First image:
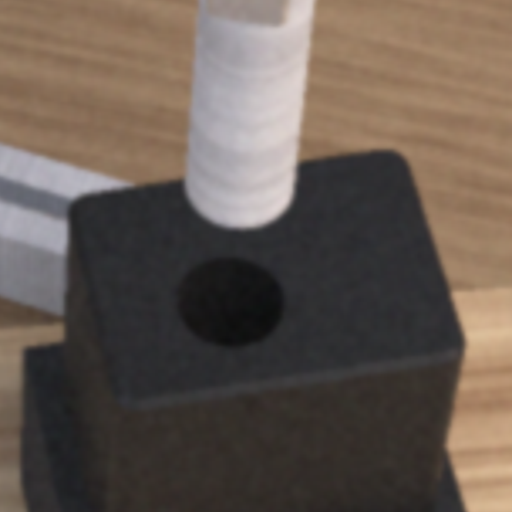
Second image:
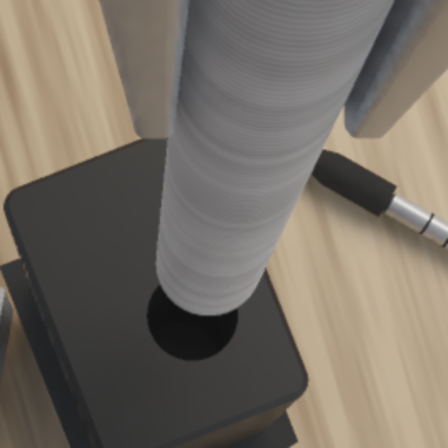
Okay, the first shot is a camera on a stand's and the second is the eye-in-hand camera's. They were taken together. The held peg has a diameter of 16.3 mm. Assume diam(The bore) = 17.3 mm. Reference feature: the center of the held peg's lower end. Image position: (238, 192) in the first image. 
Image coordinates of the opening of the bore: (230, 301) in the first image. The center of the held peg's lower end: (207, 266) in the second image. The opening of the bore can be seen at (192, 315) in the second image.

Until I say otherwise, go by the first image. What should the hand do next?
It's lined up and straight, so guide it straight in.
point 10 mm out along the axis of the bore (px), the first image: (234, 265)
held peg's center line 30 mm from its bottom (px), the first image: (250, 68)
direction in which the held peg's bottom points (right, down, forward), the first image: [0.00, 0.62, 0.78]
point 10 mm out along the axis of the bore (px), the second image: (196, 300)
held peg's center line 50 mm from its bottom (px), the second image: (253, 102)
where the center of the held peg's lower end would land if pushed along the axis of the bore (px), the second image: (193, 317)
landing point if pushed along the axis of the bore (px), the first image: (227, 302)
